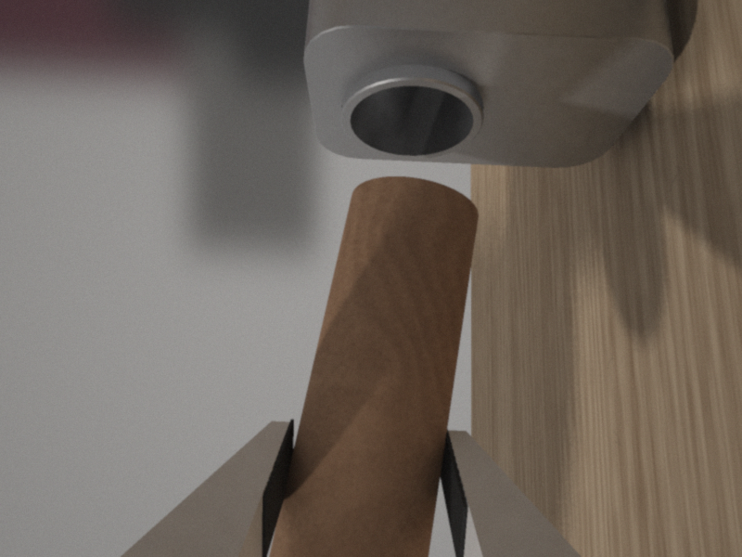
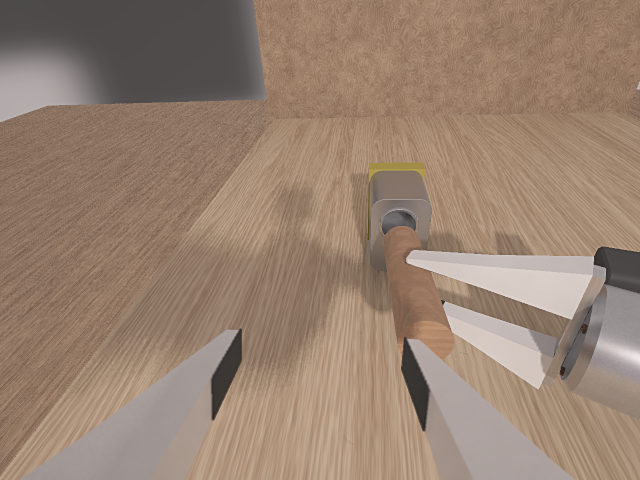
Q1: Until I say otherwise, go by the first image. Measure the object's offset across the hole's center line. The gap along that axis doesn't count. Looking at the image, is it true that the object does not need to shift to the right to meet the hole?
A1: Yes

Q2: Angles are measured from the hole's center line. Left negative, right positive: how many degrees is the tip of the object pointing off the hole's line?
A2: 8°
